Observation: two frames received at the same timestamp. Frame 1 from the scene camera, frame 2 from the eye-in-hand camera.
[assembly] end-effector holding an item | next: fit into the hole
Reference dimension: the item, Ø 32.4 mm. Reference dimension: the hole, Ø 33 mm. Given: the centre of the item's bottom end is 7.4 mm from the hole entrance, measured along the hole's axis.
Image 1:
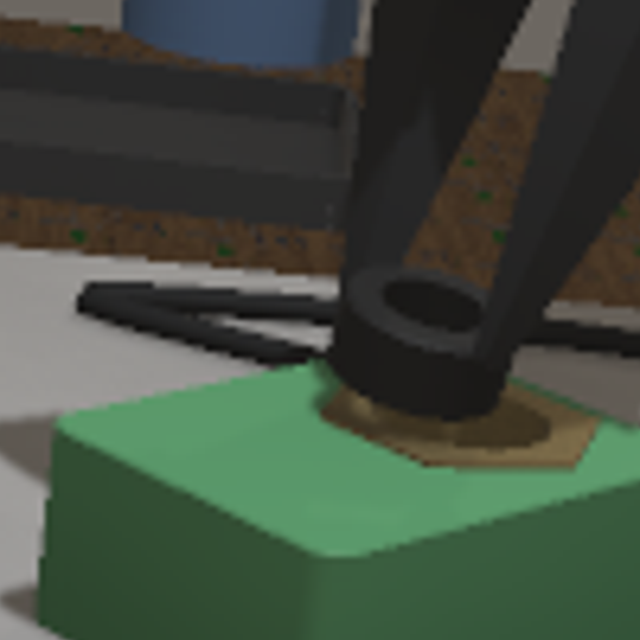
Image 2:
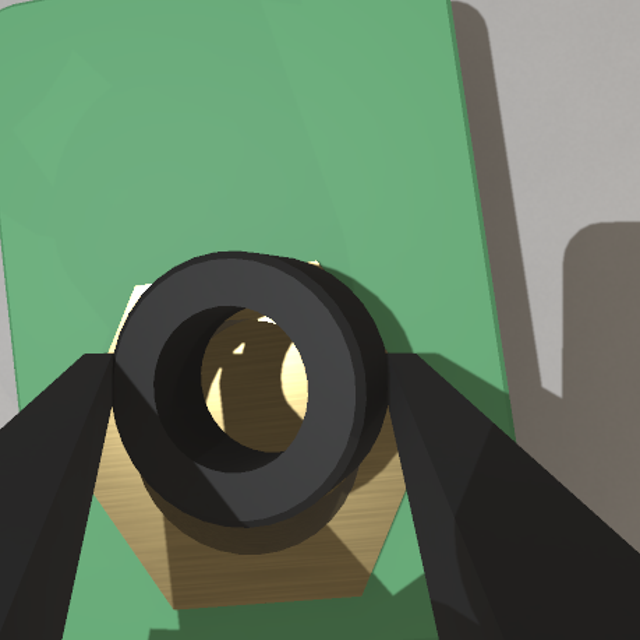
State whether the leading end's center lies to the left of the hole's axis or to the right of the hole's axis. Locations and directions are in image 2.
right
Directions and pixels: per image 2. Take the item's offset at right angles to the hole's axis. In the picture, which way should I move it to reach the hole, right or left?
left
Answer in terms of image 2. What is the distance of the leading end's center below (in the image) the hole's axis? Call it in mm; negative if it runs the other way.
-9
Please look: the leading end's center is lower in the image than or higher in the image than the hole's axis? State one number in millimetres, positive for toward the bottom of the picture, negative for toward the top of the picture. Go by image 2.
-9
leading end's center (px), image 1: (413, 375)
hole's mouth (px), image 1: (461, 416)
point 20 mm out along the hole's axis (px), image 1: (477, 311)
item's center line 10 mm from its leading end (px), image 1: (428, 326)
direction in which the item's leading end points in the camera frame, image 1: [-0.22, 0.85, 0.49]
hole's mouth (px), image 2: (244, 436)
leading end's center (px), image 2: (268, 378)
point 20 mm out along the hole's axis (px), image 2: (214, 462)
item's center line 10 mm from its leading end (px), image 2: (241, 385)
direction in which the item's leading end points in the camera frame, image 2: [0.35, 0.04, 0.94]
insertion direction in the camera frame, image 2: [0.17, 0.05, 0.98]
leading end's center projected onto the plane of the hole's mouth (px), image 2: (276, 373)
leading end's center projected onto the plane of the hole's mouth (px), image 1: (408, 413)
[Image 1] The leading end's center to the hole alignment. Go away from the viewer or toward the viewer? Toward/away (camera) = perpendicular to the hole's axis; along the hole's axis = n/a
away
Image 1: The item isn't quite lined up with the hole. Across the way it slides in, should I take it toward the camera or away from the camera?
away
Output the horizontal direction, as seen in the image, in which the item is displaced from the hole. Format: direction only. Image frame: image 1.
left
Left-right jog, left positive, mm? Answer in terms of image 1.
-10 mm
